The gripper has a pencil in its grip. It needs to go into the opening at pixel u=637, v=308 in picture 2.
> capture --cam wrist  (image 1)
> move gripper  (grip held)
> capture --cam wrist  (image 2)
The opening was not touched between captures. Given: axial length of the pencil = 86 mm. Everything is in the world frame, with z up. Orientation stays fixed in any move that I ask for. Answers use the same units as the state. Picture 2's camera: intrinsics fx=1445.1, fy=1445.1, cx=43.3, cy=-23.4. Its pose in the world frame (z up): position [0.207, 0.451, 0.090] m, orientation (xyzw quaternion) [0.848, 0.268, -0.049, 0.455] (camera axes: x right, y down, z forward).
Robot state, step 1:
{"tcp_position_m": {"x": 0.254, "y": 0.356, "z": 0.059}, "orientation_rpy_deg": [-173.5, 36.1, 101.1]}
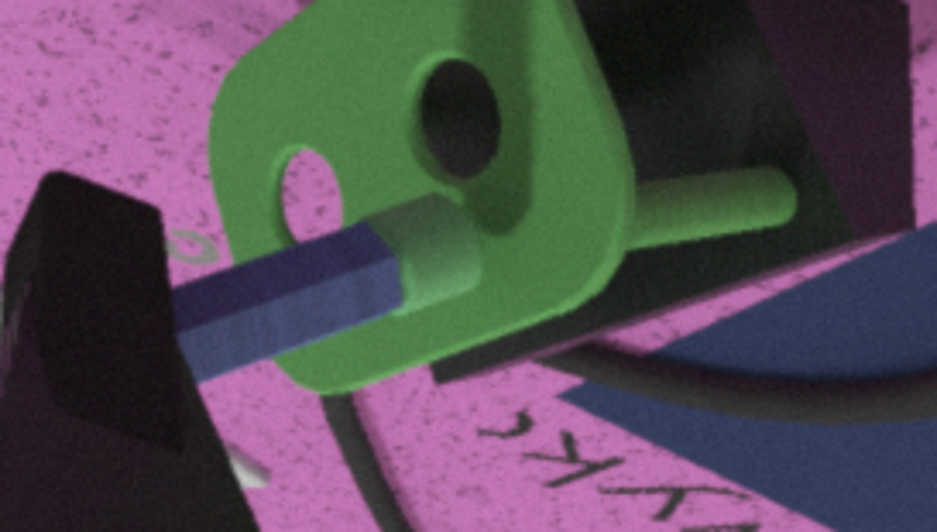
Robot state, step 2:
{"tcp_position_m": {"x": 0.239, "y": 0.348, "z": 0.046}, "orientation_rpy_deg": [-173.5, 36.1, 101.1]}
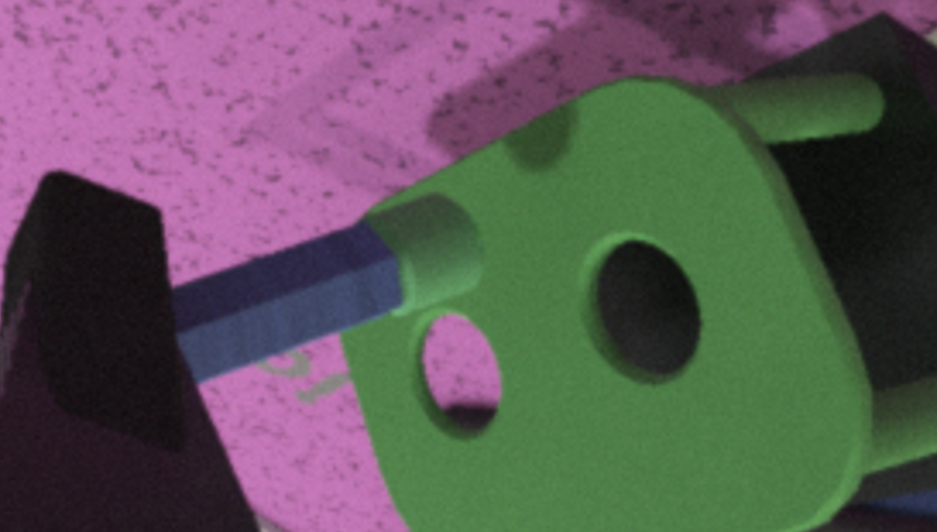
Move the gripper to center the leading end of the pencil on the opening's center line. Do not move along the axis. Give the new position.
{"x": 0.244, "y": 0.356, "z": 0.053}
